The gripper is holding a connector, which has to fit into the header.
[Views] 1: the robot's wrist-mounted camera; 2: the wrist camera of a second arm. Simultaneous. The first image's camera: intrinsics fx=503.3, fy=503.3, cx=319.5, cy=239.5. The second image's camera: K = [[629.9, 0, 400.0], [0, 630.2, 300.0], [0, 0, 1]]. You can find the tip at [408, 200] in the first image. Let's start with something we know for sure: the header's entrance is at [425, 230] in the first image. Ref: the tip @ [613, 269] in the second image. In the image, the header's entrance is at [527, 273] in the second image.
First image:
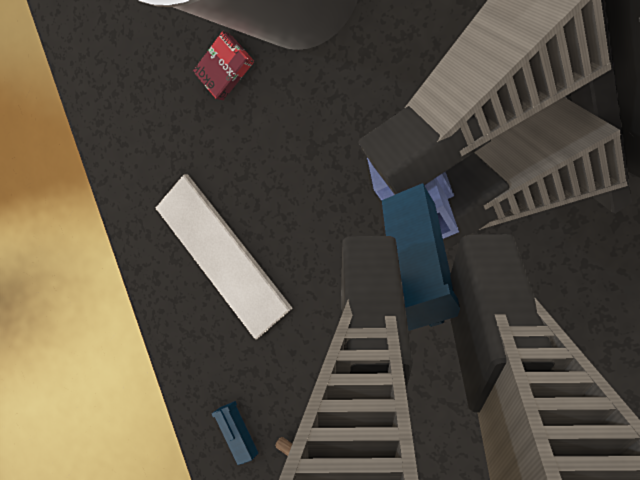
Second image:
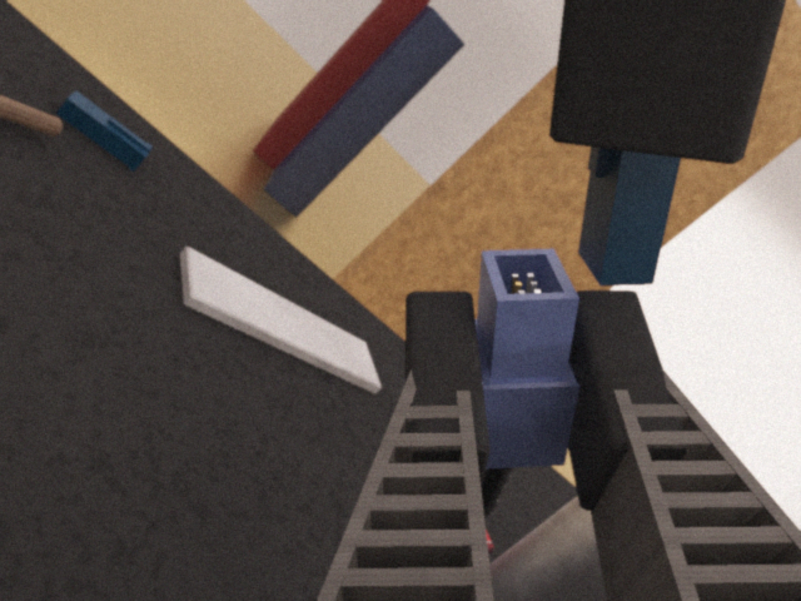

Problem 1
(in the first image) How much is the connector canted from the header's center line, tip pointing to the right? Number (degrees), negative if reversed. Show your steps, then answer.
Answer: Tip at [408, 200]
20 mm back along its center line: [421, 278]
If it were straight, that would be at [428, 276]
The difference has a component of 7.3 px to the left
At about 5.7 px/mm, that's 7.3 / 5.7 = 1.3 mm
Its back end leans asin(1.3 / 20) = 4° that way, so its tip points to the right
Answer: 4
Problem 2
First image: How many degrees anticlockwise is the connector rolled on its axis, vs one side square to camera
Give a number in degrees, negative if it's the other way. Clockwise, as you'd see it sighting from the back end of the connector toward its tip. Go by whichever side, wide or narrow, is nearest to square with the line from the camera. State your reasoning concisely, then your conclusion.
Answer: Across its tip, its midline runs from [388, 208] to [428, 192]
Square to the camera, that would run from [386, 204] to [430, 196]
So it's rolled about 17° anticlockwise
Answer: 17
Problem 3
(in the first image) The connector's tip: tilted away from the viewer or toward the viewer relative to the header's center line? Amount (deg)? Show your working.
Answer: If it were straight, the connector would be seen about 44° from end-on
It's seen about 45° from end-on
Its back end leans 45 - 44 = 1° away from the viewer, so its tip points toward the viewer
Answer: toward, 1 deg
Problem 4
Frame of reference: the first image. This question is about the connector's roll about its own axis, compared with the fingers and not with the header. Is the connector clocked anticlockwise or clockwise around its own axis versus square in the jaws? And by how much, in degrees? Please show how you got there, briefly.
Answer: Across its tip, its midline runs from [388, 208] to [428, 192]
Square in the fingers, that would run from [386, 201] to [430, 200]
So it's rolled about 30° anticlockwise
Answer: anticlockwise, 30 deg
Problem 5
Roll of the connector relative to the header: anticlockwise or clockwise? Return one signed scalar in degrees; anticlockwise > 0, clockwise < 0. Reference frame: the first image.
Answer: 0
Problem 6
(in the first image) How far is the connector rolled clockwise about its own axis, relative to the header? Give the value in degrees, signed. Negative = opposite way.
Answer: 0
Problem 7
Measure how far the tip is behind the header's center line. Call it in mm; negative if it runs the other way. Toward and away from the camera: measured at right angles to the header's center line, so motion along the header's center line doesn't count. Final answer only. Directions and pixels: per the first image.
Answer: -10.6
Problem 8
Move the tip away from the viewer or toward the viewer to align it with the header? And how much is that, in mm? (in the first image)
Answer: away, 10.6 mm
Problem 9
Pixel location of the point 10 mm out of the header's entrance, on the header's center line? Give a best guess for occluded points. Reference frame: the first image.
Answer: [435, 265]
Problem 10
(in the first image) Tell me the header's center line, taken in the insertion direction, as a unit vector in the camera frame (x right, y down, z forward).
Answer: [-0.06, -0.73, 0.68]
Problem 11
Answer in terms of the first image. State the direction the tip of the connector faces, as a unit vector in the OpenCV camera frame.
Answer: [0.00, -0.75, 0.66]
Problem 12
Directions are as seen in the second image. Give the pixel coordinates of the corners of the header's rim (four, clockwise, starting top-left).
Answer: [494, 255], [545, 254], [564, 292], [507, 294]
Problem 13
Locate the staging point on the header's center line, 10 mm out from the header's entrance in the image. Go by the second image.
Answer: [536, 199]
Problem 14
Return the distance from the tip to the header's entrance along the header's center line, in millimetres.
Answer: 0.4 mm
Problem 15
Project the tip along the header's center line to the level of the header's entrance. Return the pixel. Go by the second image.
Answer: [612, 272]
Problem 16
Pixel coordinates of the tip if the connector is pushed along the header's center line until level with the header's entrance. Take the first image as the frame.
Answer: [407, 199]
